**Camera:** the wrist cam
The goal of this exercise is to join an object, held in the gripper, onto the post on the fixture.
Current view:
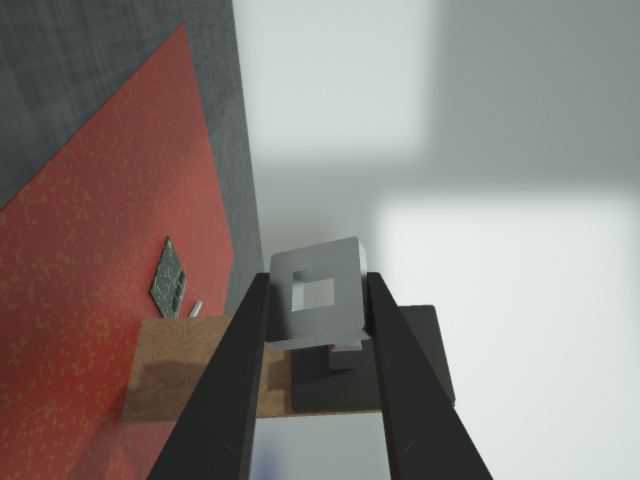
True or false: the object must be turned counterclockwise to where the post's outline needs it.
True
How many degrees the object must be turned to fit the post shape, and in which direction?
2° counterclockwise
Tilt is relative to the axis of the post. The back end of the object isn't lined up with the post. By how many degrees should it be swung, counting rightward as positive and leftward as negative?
+21°
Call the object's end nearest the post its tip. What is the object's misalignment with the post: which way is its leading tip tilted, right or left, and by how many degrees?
Right, 21 degrees
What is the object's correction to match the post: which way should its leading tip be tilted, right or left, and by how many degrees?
Left, 21 degrees
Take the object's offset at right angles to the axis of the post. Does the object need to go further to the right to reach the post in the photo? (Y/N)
Y
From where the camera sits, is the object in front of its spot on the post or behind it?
in front
